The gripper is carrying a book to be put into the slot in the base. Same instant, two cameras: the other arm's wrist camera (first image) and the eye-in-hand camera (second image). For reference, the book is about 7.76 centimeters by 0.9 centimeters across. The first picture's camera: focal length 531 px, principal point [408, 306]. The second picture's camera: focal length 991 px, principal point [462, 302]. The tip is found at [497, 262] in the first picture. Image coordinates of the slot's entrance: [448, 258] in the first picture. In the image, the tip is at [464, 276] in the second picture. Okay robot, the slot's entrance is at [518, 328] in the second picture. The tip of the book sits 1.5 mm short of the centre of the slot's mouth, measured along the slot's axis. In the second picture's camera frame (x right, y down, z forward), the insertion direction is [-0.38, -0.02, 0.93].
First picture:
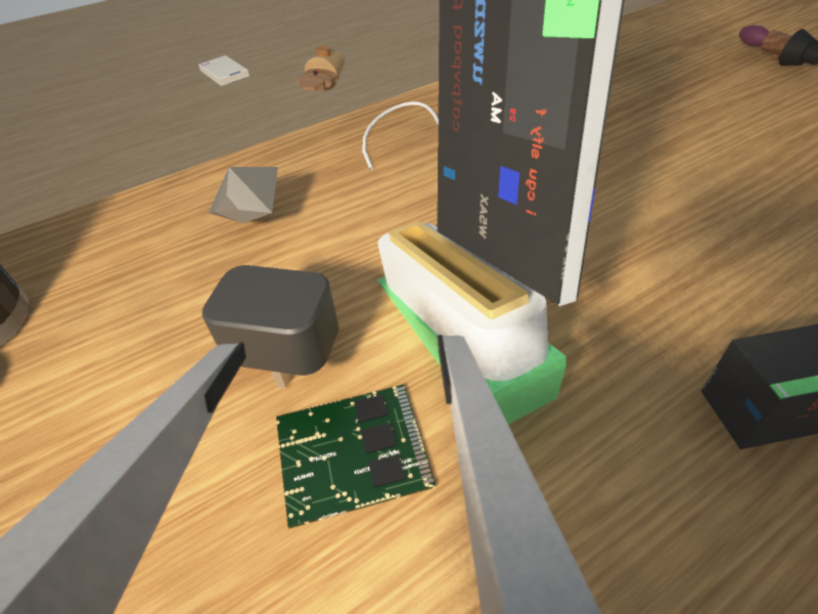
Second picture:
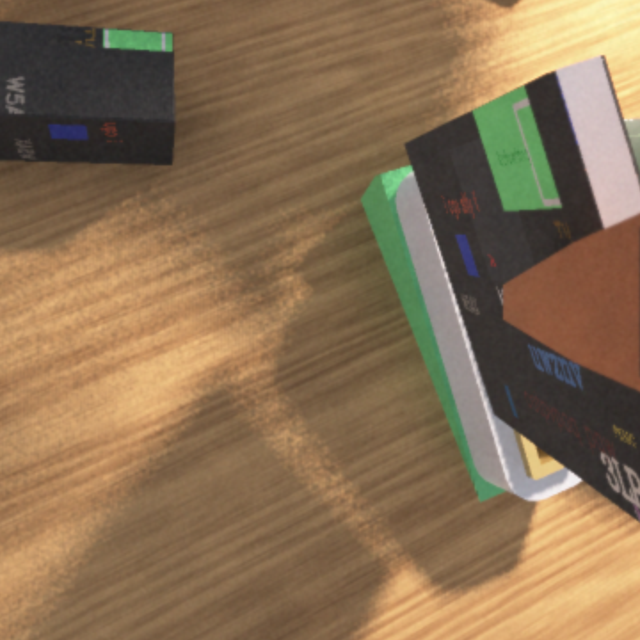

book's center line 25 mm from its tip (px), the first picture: [502, 199]
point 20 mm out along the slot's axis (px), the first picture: [442, 214]
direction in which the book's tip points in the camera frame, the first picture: [0.02, 0.87, 0.49]
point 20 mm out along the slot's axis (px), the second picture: [551, 331]
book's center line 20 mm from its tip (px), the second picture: [482, 280]
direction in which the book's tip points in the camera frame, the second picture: [-0.22, -0.08, 0.97]
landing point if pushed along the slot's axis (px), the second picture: [462, 276]
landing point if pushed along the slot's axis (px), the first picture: [498, 265]
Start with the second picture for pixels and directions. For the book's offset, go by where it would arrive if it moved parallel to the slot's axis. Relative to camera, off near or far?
Near
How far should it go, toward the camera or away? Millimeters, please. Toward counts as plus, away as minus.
-18 mm
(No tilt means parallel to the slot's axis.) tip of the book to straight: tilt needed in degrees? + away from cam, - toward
-9°
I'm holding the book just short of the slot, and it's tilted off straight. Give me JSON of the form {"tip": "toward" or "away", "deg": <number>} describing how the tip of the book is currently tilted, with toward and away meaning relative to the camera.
{"tip": "away", "deg": 9}
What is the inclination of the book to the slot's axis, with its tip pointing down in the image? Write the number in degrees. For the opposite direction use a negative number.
-4
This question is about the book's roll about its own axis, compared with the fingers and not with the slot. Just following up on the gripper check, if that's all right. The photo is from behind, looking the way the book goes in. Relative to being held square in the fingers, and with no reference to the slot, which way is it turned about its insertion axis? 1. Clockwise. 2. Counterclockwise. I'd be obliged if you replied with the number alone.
2
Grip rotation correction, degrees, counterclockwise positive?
-21°
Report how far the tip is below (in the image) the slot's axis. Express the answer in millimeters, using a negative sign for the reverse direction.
-14
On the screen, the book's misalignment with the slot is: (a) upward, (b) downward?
(a) upward
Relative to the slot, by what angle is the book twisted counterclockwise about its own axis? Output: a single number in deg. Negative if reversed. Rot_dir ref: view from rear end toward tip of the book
2
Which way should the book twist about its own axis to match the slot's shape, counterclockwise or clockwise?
clockwise
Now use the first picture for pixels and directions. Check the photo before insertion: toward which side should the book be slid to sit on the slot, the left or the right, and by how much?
The left, 19 mm
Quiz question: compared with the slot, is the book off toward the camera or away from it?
Toward it
